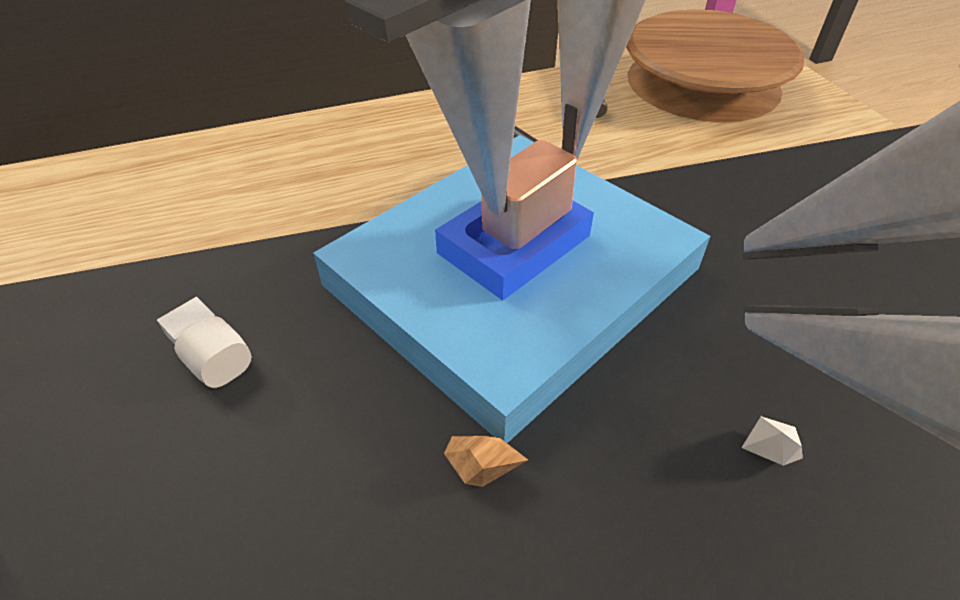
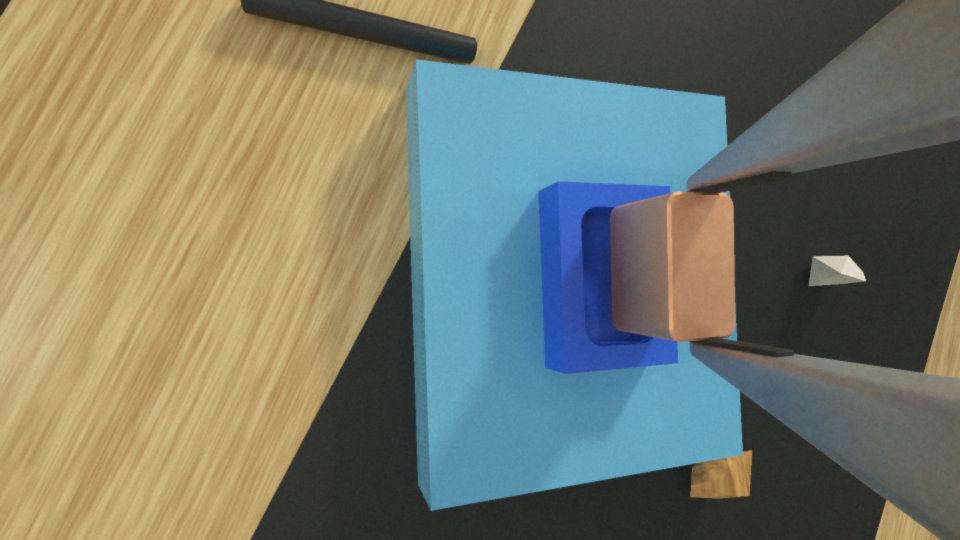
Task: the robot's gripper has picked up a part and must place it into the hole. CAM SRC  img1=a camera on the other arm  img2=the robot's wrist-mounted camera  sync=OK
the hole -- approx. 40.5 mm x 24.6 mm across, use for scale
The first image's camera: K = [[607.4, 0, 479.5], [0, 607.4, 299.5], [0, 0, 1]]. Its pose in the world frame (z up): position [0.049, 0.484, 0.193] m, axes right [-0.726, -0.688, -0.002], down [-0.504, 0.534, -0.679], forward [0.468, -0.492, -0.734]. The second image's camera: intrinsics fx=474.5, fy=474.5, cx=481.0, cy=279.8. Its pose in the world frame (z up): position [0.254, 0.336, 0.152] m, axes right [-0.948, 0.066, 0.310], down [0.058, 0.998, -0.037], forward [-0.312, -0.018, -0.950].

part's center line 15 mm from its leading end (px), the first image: (528, 188)

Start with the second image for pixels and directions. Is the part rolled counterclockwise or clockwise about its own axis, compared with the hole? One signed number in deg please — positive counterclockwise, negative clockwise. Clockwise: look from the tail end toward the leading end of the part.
0

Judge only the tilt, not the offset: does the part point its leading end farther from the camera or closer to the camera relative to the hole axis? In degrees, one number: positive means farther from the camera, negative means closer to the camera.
0
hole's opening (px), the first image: (515, 220)
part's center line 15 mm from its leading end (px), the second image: (675, 267)
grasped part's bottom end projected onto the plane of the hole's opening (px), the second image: (633, 268)
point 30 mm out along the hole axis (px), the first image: (518, 158)
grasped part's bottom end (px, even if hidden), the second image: (639, 267)
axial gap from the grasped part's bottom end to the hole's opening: 2.9 mm

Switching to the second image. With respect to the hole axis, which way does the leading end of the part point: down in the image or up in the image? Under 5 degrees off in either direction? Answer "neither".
neither

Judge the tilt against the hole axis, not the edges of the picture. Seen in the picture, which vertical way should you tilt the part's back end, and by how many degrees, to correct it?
Up, 3°
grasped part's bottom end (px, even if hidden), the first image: (527, 218)
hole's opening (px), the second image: (620, 275)
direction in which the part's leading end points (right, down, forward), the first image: [0.04, 0.66, 0.75]
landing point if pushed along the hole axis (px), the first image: (527, 223)

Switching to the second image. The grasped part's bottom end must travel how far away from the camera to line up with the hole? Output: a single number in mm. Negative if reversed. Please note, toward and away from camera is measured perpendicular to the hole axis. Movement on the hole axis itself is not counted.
-4.7
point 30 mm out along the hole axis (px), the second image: (696, 269)
